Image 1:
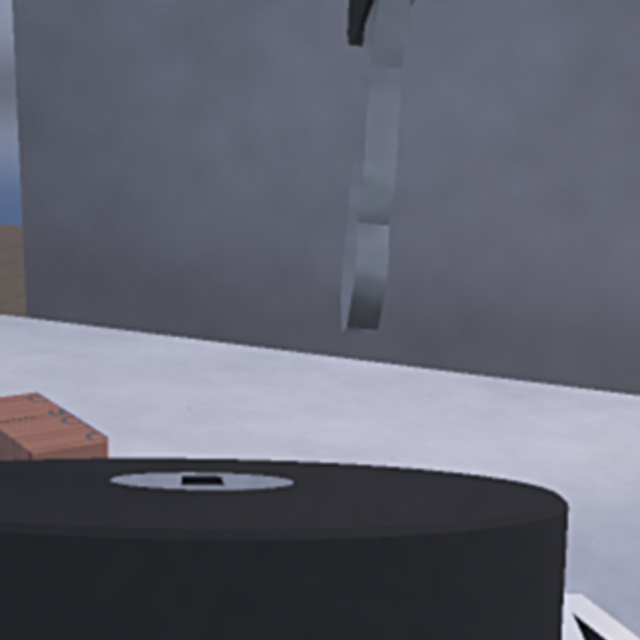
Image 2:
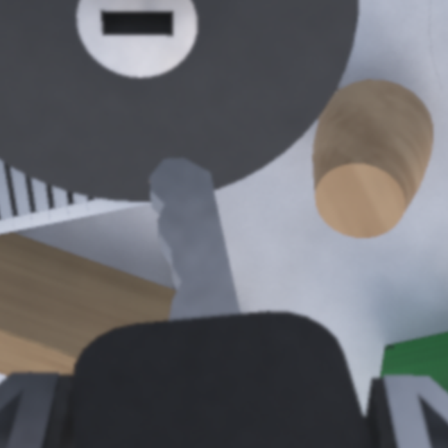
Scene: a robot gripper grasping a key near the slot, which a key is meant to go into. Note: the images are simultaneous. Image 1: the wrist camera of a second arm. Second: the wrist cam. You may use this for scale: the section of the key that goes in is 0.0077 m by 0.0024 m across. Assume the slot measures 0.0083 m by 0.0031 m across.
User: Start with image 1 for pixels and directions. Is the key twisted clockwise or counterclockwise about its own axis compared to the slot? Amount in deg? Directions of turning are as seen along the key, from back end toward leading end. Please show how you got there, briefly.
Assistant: Across its leading end, its midline runs from [344, 329] to [375, 332]
Matched to the slot, that would run from [344, 329] to [375, 332]
So it's rolled about 0°
So: 0 degrees
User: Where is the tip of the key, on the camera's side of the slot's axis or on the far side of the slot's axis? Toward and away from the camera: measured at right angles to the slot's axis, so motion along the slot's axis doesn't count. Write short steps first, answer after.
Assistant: Image 1: leading end at [359, 331], slot at [202, 481]
Image 2: leading end at [173, 166], slot at [137, 23]
Let g be the gap along the axis, d the offset away from image 1's camera, and s the offset to the right in image 1
s ≈ 11.7 mm
In image 1 it looks 11.8 mm out along the axis: 1.0 g + 0.09 d - 0.01 s = 11.8
In image 2 it looks 5.1 mm across the axis (right is positive): 1.0 d + 0.02 s = 5.1
Solving: g = 11.5 mm, d = 4.9 mm
So: far side
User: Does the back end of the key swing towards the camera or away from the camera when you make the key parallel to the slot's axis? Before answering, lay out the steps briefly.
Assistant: If it were straight, the key would be seen about 93° from end-on
It's seen about 100° from end-on
Its back end leans 100 - 93 = 7° away from the camera, so its leading end points towards the camera
So: towards
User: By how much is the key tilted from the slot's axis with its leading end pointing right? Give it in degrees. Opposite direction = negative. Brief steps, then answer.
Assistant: Leading end at [359, 331]
20 mm back along its center line: [382, 74]
If it were straight, that would be at [367, 63]
The difference has a component of 17.4 px right
At about 13.15 px/mm, that's 17.4 / 13.15 = 1.3 mm
Its back end leans asin(1.3 / 20) = 4° that way, so its leading end points left
So: -4
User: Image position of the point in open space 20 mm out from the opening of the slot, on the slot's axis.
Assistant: [205, 207]
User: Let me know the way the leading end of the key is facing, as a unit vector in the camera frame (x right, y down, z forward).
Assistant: [-0.09, 1.00, 0.00]
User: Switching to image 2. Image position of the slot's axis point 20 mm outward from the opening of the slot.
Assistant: [132, 113]
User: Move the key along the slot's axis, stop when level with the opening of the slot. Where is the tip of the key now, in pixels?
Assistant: [173, 114]
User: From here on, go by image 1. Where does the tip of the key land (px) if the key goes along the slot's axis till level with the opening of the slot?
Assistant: [355, 478]
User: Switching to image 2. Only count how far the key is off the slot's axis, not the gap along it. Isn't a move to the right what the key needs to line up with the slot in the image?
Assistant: No
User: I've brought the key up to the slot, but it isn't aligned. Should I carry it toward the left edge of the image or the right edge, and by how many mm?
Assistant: The left edge, 4.6 mm
